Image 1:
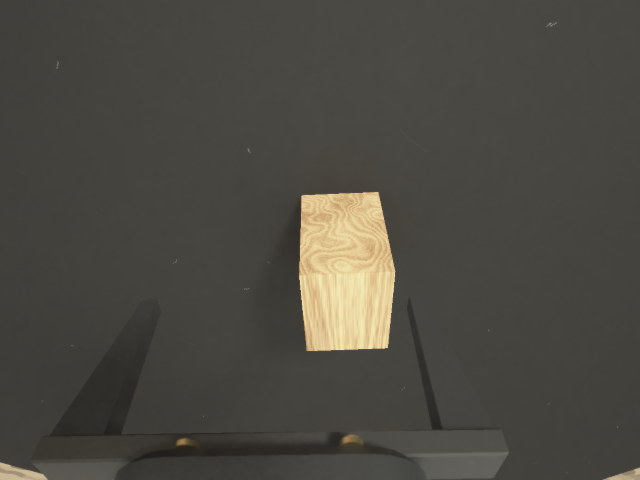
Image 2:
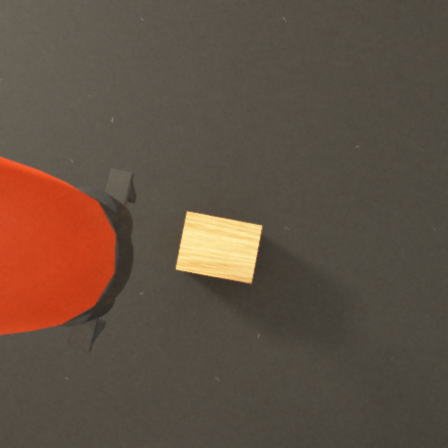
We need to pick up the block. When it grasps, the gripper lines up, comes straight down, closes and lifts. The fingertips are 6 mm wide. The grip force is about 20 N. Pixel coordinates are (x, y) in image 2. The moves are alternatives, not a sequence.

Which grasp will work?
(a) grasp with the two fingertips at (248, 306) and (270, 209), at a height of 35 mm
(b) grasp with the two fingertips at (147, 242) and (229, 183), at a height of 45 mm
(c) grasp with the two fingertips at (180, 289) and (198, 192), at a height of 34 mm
(c)

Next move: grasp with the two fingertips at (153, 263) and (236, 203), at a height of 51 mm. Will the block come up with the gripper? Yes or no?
No

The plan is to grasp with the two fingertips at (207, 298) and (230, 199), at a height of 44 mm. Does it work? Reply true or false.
true

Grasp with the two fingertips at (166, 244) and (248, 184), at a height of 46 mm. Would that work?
No

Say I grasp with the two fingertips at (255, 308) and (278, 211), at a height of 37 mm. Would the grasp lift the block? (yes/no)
no

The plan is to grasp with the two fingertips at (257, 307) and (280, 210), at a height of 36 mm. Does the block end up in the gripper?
No.

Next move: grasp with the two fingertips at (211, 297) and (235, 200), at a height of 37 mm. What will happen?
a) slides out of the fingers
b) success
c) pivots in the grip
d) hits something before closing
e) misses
b

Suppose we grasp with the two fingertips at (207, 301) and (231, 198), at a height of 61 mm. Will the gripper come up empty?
No

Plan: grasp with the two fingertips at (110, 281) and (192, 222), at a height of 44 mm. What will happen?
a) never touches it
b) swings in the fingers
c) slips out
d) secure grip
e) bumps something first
e
